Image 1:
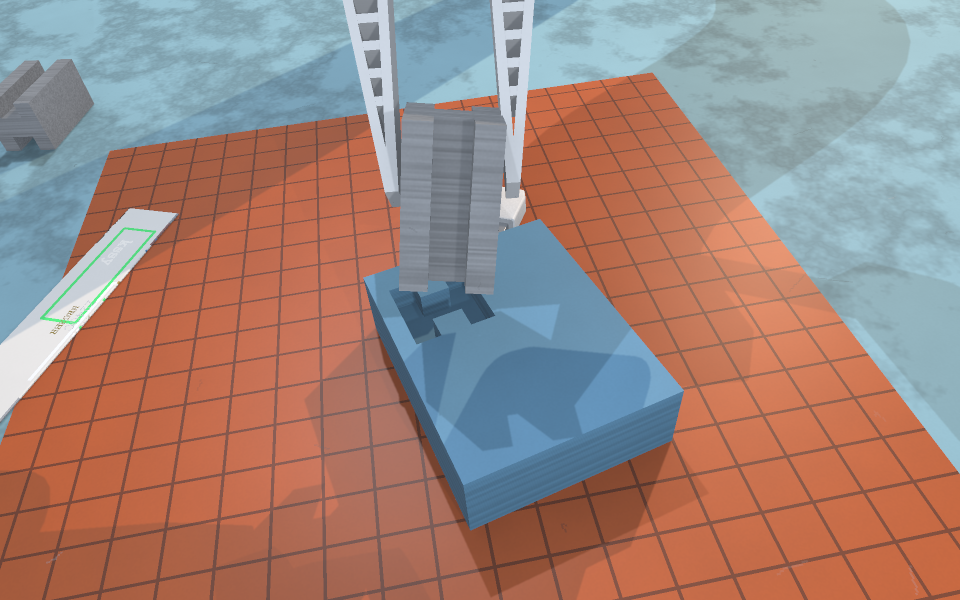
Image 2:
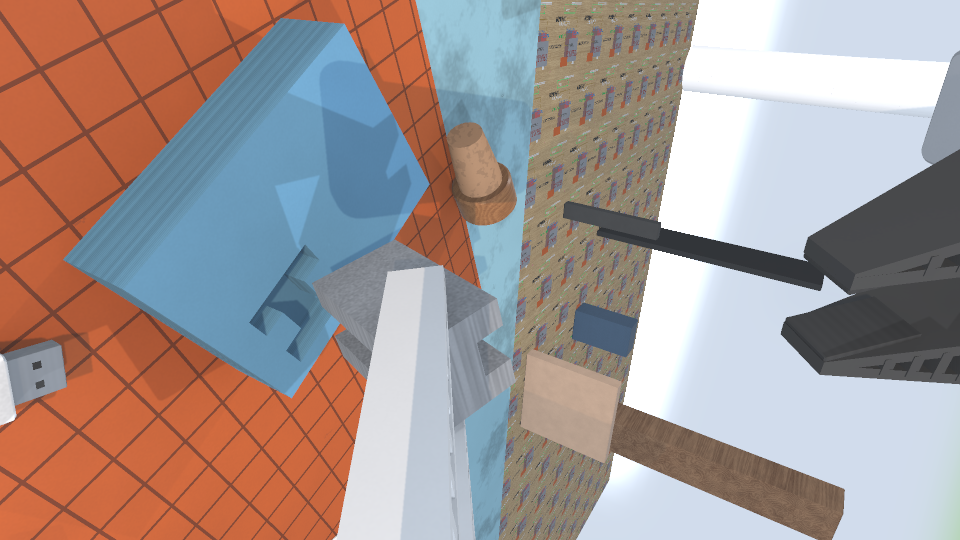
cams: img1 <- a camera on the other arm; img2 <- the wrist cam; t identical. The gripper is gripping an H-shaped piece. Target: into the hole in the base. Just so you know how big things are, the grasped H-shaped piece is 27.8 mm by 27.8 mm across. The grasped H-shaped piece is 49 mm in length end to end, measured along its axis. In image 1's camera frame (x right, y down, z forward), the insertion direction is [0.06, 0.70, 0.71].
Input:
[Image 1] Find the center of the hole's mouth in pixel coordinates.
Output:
(440,302)
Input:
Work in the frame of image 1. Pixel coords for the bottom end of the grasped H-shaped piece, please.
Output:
(446,274)
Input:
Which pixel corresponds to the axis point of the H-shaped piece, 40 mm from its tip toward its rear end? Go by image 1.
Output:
(452,146)
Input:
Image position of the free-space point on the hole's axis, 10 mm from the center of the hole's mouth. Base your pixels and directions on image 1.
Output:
(437,281)
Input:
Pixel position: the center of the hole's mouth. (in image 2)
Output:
(302,305)
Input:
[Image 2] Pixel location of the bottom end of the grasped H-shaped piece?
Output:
(369,298)
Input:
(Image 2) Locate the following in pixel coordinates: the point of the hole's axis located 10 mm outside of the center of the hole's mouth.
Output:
(325,314)
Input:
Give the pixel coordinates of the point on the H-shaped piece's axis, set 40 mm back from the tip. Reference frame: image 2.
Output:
(442,355)
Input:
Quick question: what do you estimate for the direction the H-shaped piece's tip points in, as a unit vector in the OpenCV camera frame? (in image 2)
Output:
[-0.60, -0.32, 0.73]
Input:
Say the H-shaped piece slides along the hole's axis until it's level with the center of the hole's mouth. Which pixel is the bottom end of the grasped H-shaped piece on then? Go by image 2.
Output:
(319,279)
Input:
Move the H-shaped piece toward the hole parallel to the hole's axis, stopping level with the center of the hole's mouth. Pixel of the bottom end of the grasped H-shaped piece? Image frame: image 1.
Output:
(452,320)
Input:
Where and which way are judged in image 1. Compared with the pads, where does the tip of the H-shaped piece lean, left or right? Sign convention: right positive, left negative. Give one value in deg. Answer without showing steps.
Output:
-8
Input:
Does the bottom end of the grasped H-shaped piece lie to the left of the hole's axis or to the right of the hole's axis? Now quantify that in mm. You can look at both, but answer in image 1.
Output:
Right, 3 mm
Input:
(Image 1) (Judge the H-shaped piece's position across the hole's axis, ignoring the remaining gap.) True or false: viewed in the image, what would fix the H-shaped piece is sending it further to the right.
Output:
False
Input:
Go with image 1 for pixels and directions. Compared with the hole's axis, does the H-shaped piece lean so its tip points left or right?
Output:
Left
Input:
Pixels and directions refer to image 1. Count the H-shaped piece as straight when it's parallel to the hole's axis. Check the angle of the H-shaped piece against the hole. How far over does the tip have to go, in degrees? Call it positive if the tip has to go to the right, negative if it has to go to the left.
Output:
+10°
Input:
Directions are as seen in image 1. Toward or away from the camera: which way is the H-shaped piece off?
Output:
Toward the camera
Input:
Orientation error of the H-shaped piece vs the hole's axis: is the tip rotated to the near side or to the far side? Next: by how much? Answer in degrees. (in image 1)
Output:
Near side, 19°
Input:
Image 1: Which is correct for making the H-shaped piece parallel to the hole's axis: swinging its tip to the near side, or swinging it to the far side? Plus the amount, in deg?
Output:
Far side, 19°
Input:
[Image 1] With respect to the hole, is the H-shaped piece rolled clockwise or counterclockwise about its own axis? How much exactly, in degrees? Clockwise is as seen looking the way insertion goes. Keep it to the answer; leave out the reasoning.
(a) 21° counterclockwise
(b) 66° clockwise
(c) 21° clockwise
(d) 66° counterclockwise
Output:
c
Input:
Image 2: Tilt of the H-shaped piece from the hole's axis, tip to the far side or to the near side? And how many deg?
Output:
Far side, 19°
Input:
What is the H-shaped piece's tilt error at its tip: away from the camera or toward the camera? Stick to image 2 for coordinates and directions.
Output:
The tip is off by 19° away from the camera.
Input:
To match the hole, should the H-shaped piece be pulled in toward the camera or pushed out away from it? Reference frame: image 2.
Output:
Pulled in
